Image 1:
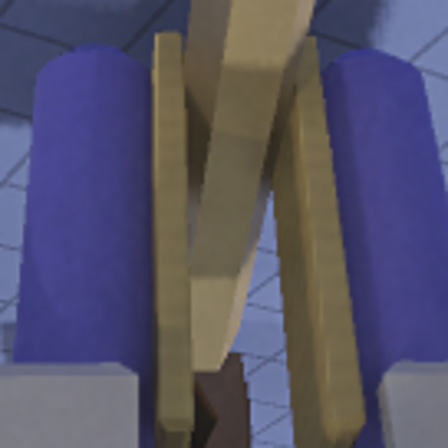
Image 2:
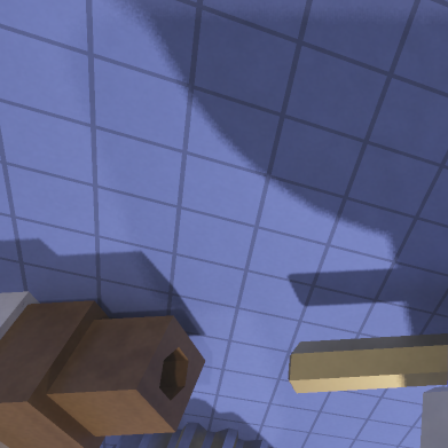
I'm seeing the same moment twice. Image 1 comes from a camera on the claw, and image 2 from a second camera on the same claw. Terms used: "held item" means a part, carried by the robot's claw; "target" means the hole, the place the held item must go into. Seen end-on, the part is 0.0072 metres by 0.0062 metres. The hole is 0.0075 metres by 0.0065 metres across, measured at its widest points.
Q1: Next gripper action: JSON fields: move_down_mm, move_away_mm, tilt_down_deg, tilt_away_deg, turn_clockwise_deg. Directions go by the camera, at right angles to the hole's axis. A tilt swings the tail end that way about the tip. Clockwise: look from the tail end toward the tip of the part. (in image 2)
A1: {"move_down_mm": 0.0, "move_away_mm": -0.1, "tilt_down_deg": 0, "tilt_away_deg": 0, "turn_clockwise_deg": 0}
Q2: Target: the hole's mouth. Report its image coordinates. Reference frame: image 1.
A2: (178, 418)
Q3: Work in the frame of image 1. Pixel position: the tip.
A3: (194, 332)
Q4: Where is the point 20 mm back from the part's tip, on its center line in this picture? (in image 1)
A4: (216, 208)
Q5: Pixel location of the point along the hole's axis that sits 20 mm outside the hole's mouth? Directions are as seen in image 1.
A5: (195, 321)
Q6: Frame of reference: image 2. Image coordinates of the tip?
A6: (295, 367)
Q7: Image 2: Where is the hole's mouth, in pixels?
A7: (174, 373)
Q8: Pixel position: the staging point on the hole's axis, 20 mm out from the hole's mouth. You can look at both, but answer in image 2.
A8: (309, 366)
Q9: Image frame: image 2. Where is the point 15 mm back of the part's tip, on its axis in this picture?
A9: (396, 361)
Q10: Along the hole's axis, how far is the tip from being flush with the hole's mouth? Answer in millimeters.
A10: 18 mm
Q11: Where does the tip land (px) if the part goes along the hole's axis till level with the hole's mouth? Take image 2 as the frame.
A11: (174, 373)
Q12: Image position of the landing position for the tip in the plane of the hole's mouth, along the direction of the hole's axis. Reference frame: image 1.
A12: (179, 418)
